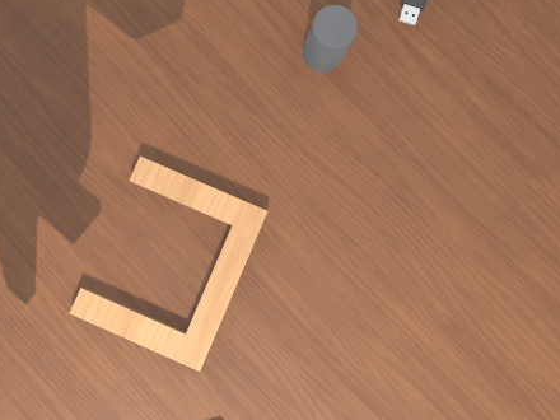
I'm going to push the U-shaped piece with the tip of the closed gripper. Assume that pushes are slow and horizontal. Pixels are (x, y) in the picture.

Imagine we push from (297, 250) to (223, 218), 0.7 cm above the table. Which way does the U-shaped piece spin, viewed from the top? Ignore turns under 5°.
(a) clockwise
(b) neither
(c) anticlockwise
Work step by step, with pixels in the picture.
In the picture, it goes mostly left.
The center of mass is at (185, 268).
The push's line passes above the center of mass.
Pushing left, above the center of mass, turns it counterclockwise.
Answer: c
